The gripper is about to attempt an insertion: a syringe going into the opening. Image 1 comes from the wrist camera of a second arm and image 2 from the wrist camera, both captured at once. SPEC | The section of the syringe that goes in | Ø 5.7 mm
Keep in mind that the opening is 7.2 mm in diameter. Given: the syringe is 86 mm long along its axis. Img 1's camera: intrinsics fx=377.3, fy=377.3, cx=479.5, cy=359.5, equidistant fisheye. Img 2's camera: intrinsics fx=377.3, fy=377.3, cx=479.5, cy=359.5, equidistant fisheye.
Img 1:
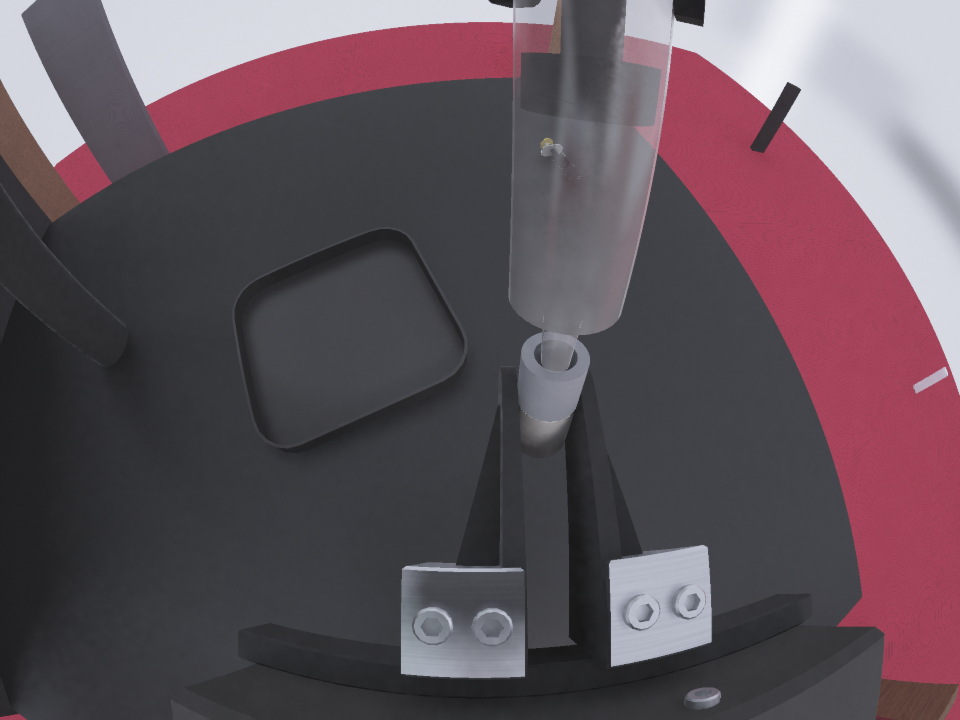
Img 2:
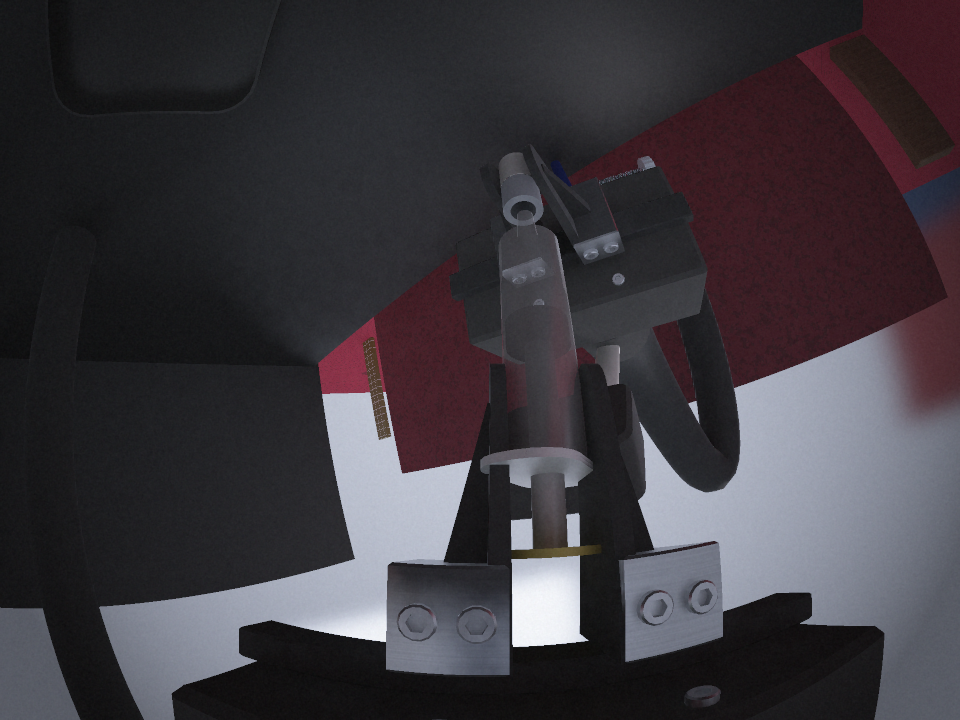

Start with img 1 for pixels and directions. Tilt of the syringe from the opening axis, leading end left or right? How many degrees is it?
right, 1°

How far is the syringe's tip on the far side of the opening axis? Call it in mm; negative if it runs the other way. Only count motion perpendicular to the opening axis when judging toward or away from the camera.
-1.8

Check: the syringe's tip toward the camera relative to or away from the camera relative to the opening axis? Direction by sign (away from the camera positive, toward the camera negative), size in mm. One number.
-1.8
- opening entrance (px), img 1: (555, 355)
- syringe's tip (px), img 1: (555, 362)
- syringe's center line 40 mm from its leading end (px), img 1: (589, 87)
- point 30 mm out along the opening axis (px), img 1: (587, 172)
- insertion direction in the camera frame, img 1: [0.00, 0.69, 0.72]
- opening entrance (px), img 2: (523, 210)
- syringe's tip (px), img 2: (524, 216)
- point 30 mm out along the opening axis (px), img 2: (535, 293)
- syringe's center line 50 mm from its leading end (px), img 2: (540, 375)
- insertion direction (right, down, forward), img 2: [-0.02, -0.88, 0.48]
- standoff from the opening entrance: 0.2 mm
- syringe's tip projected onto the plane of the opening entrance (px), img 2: (524, 215)
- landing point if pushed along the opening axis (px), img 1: (555, 362)
